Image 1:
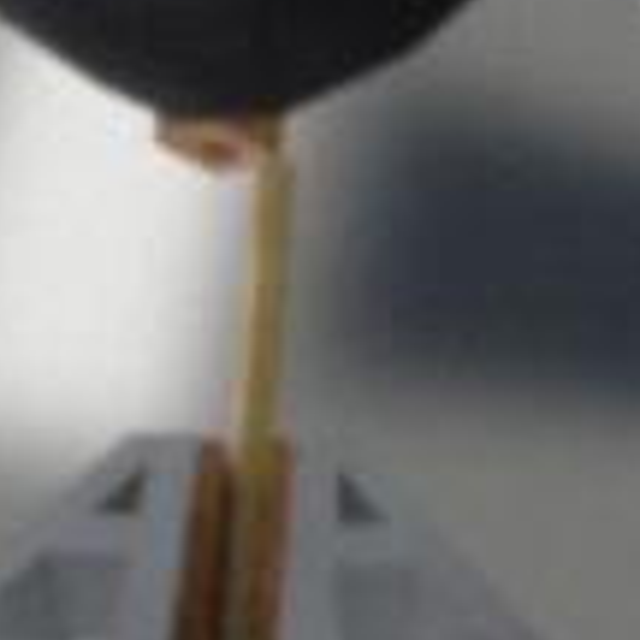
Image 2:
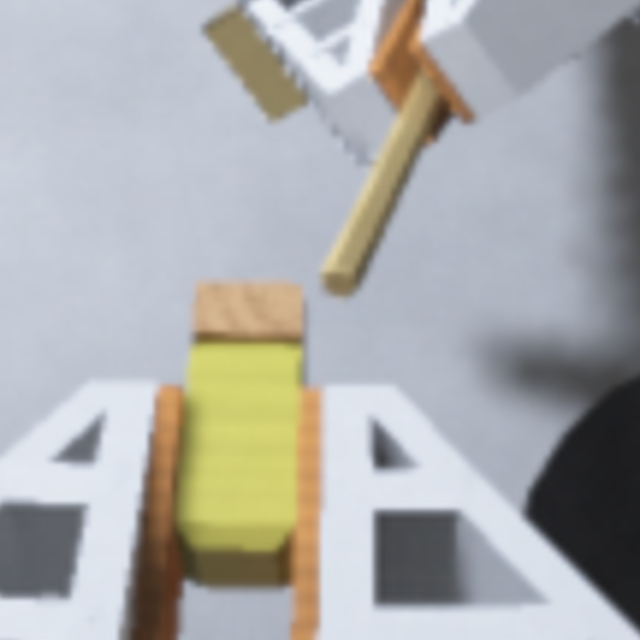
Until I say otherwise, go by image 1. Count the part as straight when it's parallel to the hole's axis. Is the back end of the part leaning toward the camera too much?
Yes
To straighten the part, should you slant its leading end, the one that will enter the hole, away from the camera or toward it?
toward
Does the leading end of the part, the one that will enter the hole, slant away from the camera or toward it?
away
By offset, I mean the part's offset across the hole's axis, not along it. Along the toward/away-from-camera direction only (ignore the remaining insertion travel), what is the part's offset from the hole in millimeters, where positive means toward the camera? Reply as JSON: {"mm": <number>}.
{"mm": 4}
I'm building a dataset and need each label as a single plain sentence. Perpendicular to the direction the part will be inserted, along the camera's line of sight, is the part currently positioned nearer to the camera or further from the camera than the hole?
It is positioned nearer to the camera.
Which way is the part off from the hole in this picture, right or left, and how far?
Right, 6 mm
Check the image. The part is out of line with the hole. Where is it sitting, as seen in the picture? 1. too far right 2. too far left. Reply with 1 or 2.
1
